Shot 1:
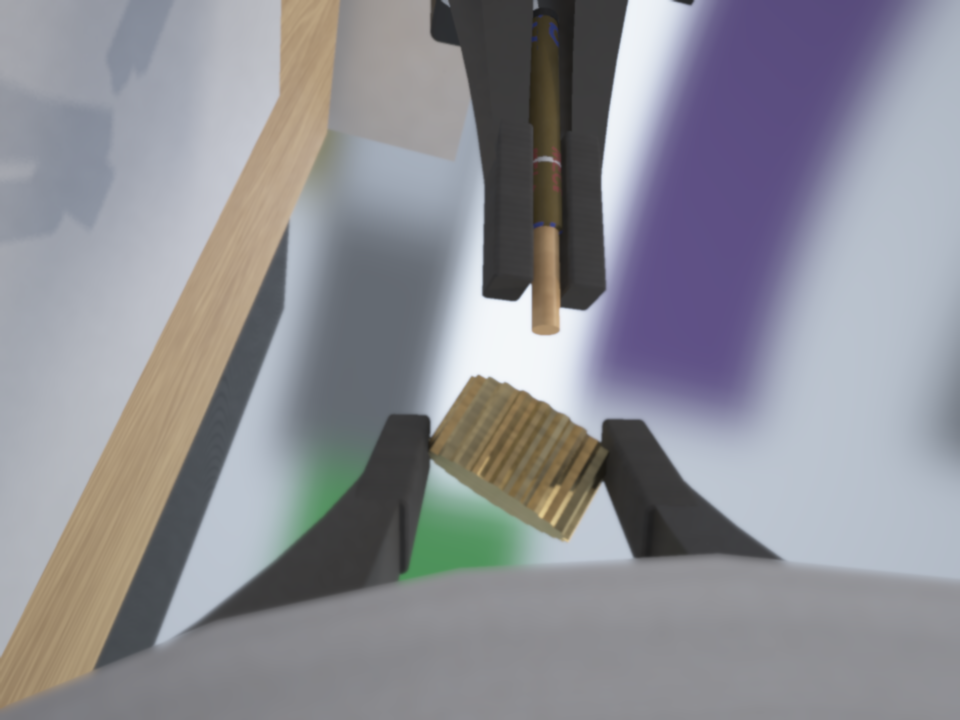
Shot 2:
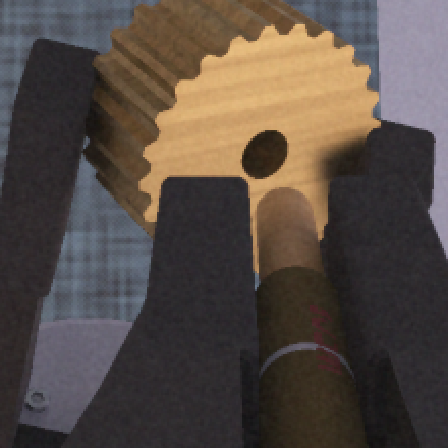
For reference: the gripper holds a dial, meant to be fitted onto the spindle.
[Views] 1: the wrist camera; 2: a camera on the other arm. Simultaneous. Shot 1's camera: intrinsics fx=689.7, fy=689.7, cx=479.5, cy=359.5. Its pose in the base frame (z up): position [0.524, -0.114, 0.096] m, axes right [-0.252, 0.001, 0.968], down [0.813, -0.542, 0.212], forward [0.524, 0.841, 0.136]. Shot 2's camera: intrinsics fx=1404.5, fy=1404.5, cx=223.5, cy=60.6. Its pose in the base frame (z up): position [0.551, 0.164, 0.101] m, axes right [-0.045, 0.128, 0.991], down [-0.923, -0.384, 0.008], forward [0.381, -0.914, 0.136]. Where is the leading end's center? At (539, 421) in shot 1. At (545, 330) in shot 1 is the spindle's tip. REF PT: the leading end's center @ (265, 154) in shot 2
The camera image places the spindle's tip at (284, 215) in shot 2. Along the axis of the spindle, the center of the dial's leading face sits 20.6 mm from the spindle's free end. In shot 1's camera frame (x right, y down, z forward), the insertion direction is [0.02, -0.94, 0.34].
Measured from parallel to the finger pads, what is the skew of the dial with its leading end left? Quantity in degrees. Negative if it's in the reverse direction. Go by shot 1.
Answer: -31
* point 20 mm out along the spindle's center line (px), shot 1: (546, 418)
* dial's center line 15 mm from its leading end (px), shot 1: (501, 483)
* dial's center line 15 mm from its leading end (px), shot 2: (207, 107)
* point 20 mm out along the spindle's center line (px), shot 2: (277, 159)
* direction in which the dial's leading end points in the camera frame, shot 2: [0.48, 0.37, -0.80]
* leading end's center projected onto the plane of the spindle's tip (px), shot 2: (270, 211)
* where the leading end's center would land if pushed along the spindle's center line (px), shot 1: (538, 330)

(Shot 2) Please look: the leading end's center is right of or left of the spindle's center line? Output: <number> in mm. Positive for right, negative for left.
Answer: -1.5
